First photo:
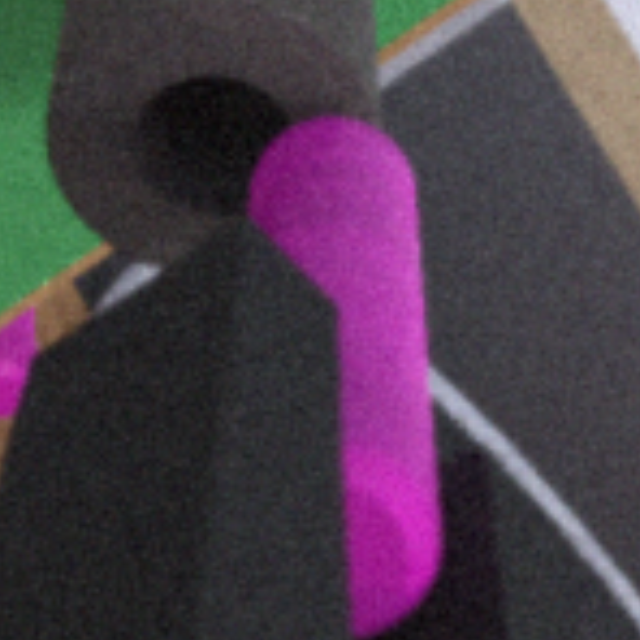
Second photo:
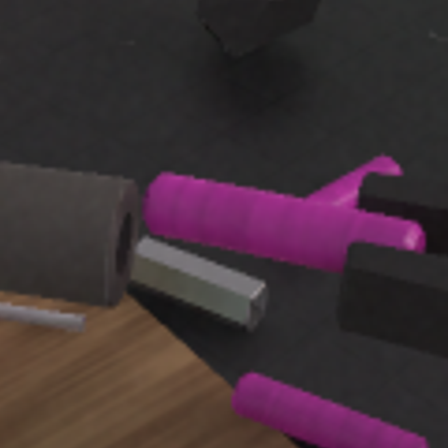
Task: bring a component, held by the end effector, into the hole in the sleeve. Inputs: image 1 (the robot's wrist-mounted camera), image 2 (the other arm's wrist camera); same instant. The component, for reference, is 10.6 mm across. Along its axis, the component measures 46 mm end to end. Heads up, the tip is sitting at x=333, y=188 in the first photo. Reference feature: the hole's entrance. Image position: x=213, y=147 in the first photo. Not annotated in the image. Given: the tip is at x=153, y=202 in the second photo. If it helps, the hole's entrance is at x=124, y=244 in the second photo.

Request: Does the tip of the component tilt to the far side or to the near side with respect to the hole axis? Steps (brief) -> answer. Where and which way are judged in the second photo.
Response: If it were straight, the component would be seen about 79° from end-on
It's seen about 64° from end-on
Its back end leans 79 - 64 = 15° to the near side, so its tip points to the far side
Answer: far side
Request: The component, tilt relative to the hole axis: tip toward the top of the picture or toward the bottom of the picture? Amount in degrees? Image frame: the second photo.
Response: 2 degrees up
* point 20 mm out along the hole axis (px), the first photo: x=203, y=339
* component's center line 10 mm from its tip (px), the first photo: x=331, y=246
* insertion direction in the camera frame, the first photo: [-0.01, -0.69, 0.72]
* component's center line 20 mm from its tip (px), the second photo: x=262, y=223
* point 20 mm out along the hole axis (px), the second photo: x=240, y=263
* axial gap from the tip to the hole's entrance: 3.8 mm
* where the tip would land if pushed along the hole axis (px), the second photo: x=131, y=199
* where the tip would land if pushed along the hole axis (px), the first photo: x=332, y=155
